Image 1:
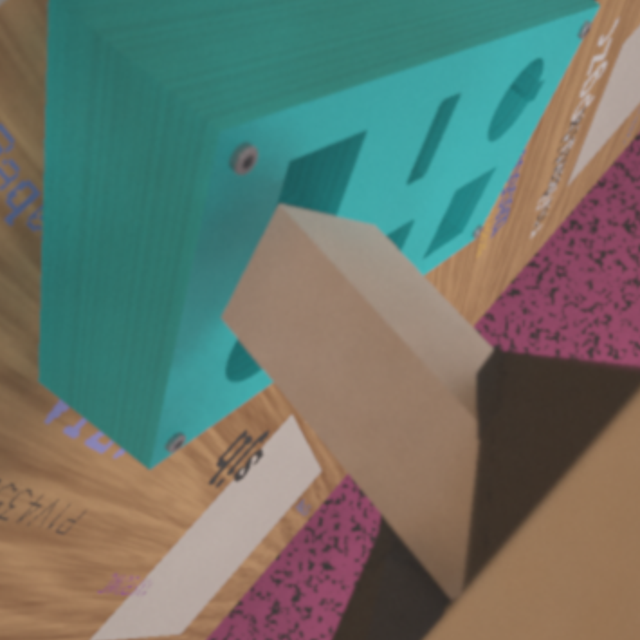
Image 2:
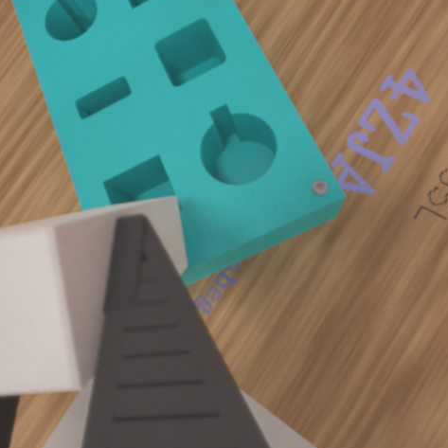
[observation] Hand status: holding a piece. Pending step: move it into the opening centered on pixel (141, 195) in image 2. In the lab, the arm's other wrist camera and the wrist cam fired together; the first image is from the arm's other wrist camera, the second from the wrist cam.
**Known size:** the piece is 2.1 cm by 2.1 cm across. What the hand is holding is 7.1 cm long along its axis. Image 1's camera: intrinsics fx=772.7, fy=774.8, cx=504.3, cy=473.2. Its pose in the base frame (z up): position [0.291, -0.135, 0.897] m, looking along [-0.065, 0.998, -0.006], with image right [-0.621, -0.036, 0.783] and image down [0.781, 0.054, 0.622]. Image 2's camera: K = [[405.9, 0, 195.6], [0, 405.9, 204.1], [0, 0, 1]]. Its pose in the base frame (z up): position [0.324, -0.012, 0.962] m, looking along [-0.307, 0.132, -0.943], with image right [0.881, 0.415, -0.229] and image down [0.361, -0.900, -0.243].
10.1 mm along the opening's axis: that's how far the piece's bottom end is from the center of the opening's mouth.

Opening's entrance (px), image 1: (313, 197)
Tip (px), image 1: (298, 267)
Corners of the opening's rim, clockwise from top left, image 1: (289, 161), (368, 129), (333, 226), (259, 265)
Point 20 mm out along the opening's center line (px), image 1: (401, 267)
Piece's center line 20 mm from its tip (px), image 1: (371, 349)
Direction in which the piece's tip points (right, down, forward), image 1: [-0.64, -0.71, 0.29]
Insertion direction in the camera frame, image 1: [-0.78, -0.62, 0.01]
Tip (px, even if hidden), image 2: (148, 235)
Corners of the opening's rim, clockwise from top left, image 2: (102, 182), (158, 153), (182, 210), (123, 238)
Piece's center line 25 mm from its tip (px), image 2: (118, 251)
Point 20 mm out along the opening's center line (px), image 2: (116, 177)
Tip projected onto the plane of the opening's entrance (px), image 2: (159, 240)
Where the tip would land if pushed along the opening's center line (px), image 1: (249, 228)
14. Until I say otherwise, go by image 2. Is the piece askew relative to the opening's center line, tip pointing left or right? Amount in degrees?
Left, 3°
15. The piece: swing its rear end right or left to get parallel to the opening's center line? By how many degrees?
Left, 3°
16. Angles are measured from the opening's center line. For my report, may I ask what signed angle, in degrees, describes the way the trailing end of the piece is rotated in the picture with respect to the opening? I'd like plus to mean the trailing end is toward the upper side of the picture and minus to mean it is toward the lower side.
-19°
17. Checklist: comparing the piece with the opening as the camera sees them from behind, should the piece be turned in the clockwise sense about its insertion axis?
No
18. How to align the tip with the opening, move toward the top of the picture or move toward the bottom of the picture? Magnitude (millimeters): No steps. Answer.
Up, 15.5 mm
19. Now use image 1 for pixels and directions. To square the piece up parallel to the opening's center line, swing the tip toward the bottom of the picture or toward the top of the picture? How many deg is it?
Down, 8°
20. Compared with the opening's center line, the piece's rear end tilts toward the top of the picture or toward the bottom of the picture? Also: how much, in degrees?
Down, 8°
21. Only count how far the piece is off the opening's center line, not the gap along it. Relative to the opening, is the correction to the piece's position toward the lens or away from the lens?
Away from the lens
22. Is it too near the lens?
Yes
